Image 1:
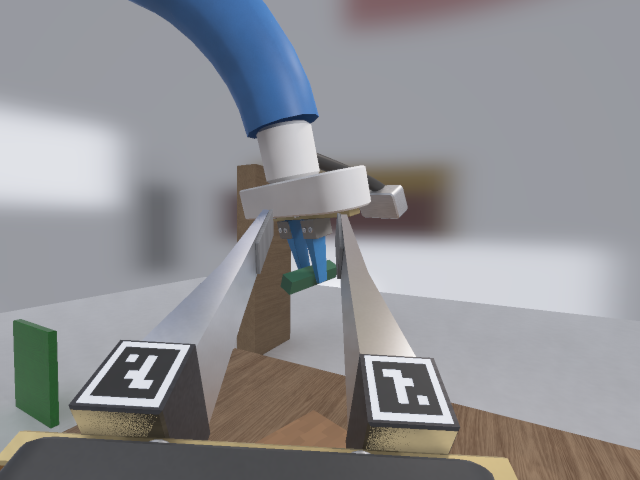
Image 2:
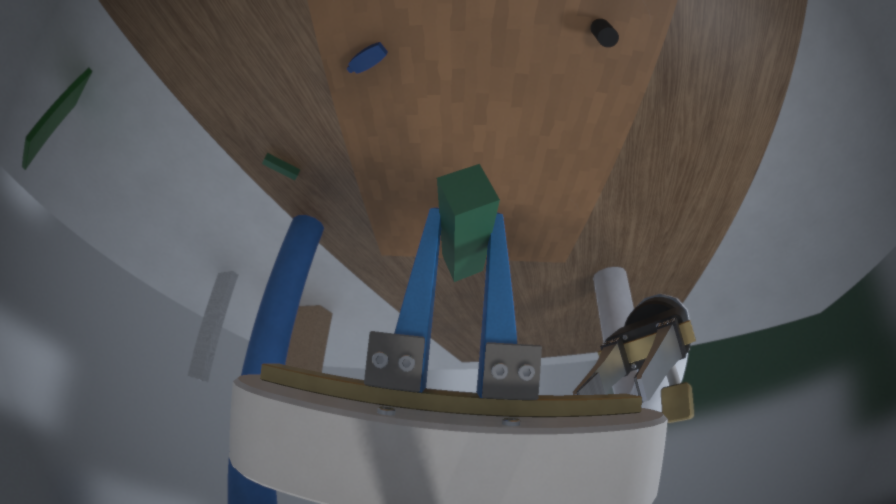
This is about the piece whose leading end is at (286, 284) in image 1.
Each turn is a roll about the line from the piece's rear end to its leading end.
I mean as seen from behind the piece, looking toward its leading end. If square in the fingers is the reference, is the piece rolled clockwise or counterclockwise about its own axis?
counterclockwise
